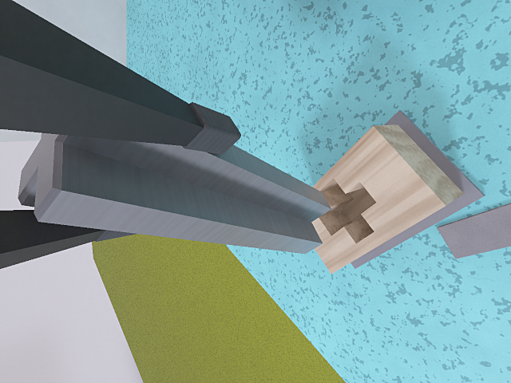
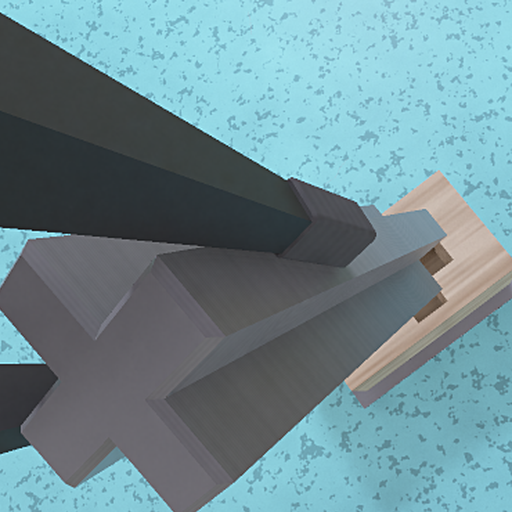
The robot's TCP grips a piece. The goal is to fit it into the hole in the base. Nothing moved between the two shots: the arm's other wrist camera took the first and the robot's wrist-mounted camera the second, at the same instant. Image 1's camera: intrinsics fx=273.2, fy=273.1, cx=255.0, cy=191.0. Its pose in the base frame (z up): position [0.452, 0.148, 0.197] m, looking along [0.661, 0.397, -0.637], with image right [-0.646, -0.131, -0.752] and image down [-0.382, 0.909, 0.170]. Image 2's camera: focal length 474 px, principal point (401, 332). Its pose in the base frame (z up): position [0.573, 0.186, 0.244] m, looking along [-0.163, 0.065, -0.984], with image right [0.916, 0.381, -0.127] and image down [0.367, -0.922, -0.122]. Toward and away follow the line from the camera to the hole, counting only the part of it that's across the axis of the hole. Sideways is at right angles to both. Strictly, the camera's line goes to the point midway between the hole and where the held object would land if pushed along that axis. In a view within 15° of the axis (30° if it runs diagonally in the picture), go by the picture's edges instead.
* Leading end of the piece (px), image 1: (300, 219)
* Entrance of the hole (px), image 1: (344, 210)
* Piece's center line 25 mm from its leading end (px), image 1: (275, 211)
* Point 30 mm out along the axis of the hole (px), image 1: (317, 221)
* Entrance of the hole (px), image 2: (404, 274)
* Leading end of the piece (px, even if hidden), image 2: (397, 257)
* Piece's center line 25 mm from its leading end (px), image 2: (373, 267)
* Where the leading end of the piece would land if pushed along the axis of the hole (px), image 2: (410, 283)
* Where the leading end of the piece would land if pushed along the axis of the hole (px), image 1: (340, 204)
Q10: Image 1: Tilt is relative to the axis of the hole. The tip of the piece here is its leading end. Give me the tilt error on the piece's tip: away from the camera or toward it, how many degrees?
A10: Away from the camera, 18.8°
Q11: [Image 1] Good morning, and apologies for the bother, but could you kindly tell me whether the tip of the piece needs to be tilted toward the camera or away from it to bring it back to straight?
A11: Toward
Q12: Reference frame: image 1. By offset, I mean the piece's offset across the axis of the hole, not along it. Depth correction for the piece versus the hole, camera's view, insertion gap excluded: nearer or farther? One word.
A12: nearer
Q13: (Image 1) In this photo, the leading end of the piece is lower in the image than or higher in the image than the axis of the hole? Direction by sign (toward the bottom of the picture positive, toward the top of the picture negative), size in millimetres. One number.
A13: -4.6
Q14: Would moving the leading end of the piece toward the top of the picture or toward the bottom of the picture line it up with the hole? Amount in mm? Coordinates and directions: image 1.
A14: 4.6 mm down
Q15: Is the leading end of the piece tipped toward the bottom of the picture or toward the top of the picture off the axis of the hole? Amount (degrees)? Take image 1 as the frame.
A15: 17.5 degrees down
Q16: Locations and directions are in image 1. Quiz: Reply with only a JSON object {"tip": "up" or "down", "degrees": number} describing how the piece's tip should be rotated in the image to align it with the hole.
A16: {"tip": "up", "degrees": 17.5}
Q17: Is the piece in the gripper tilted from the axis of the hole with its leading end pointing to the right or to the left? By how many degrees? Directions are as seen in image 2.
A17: 10.4 degrees right
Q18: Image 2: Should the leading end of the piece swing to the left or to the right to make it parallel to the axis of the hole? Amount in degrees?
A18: 10.4 degrees left
